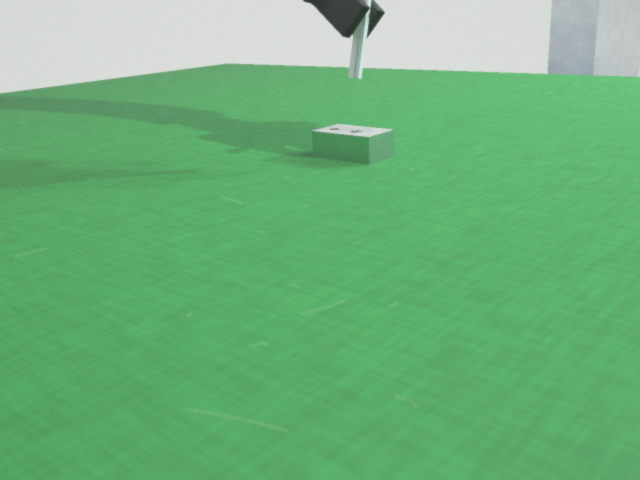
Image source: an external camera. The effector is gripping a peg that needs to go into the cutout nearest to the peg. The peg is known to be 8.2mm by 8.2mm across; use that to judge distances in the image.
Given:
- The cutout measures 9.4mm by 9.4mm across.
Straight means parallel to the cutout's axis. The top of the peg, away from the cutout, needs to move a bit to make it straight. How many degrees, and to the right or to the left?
9° to the left
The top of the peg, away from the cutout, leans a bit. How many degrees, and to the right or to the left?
9° to the right
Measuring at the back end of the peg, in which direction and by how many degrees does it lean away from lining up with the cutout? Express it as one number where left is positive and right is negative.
-9°
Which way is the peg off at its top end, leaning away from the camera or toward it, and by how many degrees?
Away from the camera, 8°
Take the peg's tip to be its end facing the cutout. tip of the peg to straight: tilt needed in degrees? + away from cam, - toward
+8°
